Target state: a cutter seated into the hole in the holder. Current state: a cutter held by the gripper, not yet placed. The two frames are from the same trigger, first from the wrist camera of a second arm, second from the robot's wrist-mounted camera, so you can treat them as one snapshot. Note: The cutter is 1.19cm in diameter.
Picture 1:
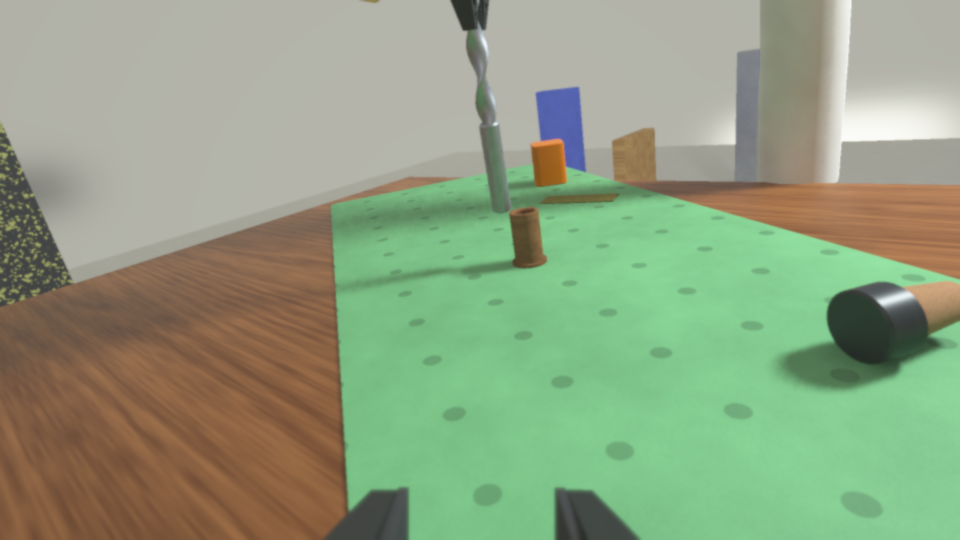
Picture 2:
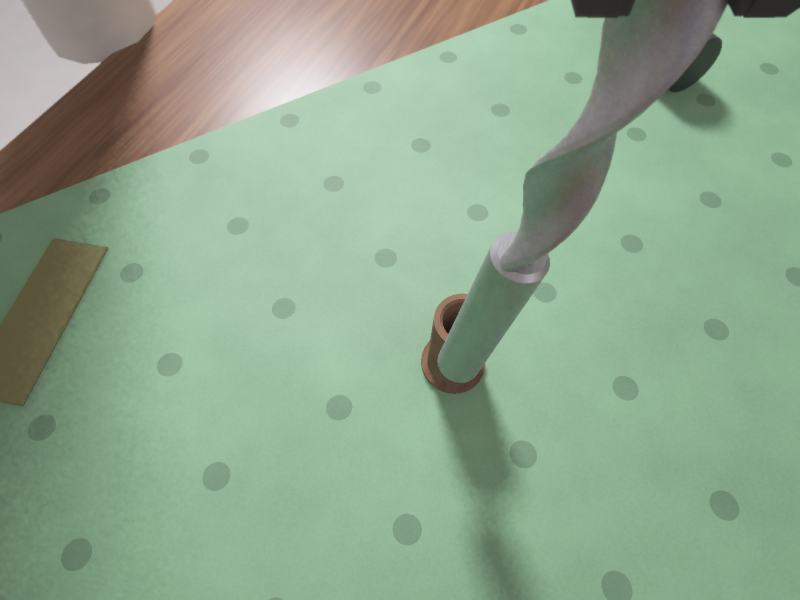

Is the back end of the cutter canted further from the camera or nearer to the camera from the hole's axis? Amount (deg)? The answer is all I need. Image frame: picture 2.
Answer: further, 2.7°
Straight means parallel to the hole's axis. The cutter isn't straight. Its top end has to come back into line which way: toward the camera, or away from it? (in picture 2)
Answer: toward
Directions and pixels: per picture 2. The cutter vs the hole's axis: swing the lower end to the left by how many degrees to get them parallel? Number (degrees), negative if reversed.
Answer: -5.9
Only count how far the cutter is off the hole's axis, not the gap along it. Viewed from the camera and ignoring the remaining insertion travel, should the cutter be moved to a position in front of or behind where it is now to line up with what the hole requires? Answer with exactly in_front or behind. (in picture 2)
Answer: behind
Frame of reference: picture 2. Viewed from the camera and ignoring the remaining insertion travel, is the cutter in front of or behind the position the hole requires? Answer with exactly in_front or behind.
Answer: in_front
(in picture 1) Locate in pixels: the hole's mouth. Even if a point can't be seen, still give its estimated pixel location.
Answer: (523, 211)
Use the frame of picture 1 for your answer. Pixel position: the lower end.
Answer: (502, 210)
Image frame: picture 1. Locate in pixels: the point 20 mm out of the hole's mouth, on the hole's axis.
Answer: (519, 179)
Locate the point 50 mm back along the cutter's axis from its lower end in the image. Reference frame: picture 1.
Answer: (489, 131)
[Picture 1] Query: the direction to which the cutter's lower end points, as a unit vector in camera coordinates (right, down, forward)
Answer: [0.16, 0.88, 0.45]
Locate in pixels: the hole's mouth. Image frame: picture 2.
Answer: (464, 320)
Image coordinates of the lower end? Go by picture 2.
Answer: (457, 364)
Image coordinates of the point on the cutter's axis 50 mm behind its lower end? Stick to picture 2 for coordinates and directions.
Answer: (514, 267)
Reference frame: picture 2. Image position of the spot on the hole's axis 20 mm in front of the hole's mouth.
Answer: (474, 286)
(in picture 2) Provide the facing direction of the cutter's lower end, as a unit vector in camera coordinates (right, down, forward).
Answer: [-0.11, 0.49, 0.86]
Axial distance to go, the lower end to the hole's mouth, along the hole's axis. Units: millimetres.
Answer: 1 mm
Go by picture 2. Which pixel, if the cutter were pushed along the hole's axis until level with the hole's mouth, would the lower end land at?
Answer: (457, 365)
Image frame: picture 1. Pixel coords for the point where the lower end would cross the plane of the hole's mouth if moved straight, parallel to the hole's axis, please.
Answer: (502, 211)
